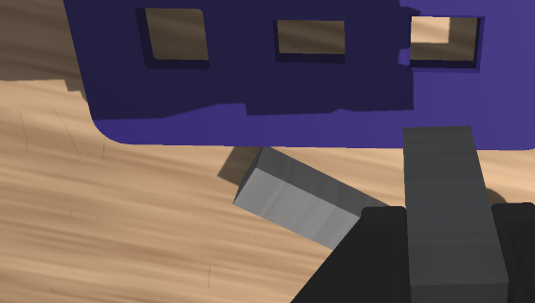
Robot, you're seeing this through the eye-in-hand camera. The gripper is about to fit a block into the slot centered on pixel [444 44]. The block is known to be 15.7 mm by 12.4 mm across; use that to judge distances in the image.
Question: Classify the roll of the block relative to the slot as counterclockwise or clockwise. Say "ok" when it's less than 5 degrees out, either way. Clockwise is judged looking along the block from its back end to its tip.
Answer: ok

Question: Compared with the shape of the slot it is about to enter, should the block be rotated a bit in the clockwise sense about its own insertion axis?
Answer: Yes

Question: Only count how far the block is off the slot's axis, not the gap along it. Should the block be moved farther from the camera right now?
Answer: No

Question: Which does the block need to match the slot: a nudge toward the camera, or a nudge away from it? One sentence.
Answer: It needs a nudge toward the camera.

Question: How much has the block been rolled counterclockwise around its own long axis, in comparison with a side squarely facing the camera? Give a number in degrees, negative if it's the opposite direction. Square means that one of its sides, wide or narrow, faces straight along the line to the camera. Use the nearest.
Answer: -7
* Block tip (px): (436, 148)
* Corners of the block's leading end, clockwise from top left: (402, 126), (470, 125), (468, 169), (403, 170)
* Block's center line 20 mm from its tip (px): (443, 203)
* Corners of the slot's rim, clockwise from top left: (411, 17), (481, 19), (476, 70), (409, 68)
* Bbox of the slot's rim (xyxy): [409, 17, 481, 70]
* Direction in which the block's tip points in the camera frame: [0.00, -0.44, 0.90]
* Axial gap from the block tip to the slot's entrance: 22.4 mm
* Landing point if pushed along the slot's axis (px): (429, 102)
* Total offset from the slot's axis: 17.3 mm
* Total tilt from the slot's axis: 0 degrees
